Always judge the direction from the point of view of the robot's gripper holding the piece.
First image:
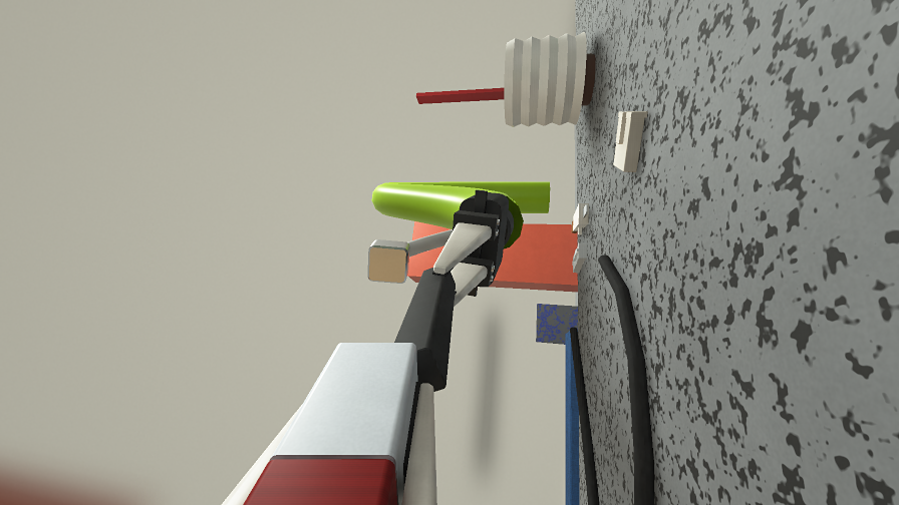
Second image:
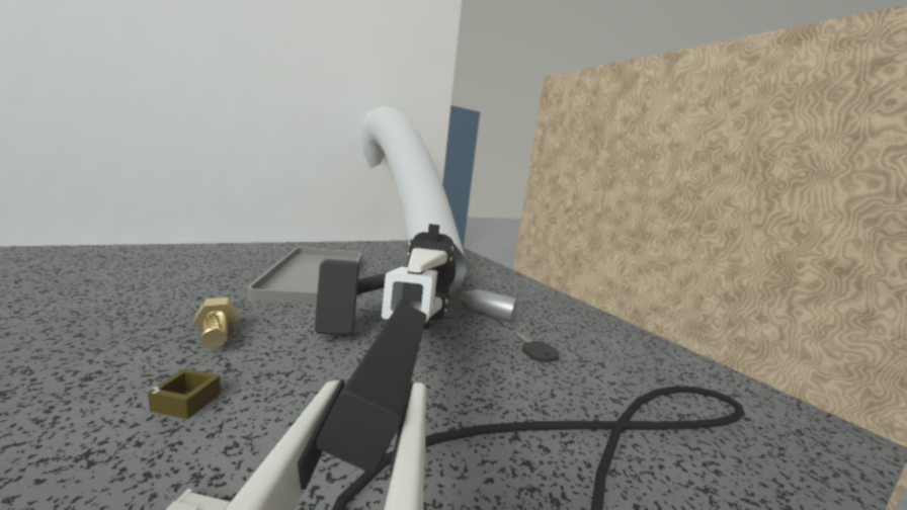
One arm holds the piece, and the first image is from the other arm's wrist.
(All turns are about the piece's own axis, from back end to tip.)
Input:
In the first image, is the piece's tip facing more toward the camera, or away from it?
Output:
Toward
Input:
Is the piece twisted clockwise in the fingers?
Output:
Yes
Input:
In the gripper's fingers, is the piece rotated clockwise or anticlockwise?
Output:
Clockwise
